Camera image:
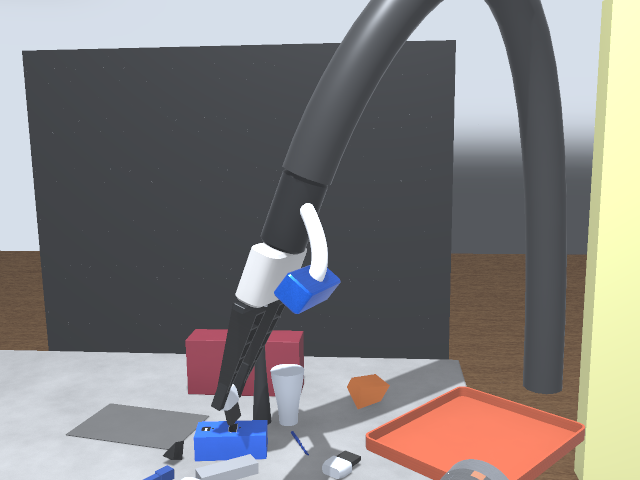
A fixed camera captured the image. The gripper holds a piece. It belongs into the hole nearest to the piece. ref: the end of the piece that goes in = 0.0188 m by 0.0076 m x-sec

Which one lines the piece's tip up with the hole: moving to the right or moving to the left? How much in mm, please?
Left, 0.9 mm
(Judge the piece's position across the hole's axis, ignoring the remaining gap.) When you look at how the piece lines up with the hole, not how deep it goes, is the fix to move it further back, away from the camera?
No
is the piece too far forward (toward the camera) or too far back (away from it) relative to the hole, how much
too far back, 3.4 mm
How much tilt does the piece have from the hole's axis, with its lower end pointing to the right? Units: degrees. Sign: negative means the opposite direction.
10
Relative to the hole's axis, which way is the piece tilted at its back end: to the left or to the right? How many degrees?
Left, 10°
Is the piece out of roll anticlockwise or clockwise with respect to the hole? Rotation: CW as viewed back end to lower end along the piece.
Clockwise
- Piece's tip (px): (233,420)
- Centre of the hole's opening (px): (233,428)
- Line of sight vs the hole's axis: 64°
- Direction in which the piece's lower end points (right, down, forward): [0.19, 0.96, 0.22]
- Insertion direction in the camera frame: [0.01, 0.98, 0.18]
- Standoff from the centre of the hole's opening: 6.4 mm
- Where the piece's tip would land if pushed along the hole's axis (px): (233,426)
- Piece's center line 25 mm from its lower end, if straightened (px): (232,396)
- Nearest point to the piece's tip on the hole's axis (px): (232,422)
